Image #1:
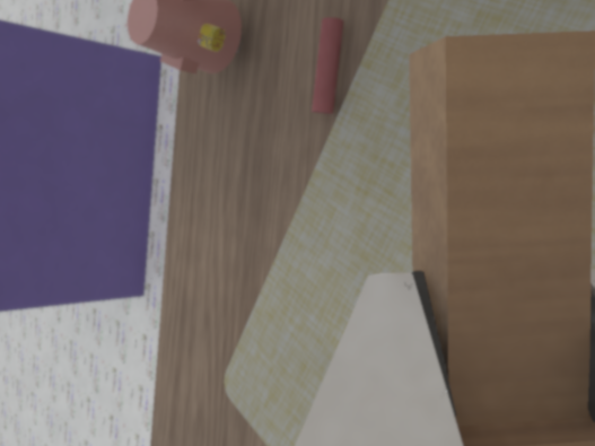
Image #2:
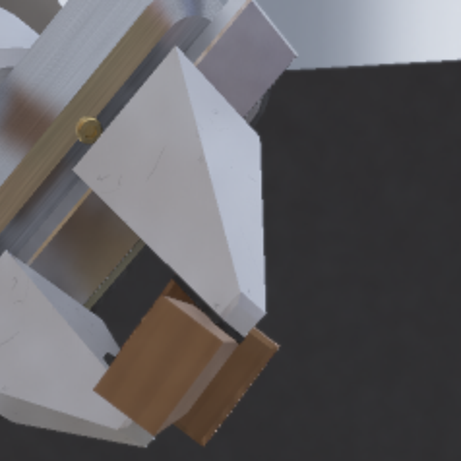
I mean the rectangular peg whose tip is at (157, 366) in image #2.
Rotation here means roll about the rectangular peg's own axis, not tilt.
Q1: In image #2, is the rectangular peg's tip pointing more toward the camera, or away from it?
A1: toward

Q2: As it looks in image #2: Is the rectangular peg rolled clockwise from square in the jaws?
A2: no
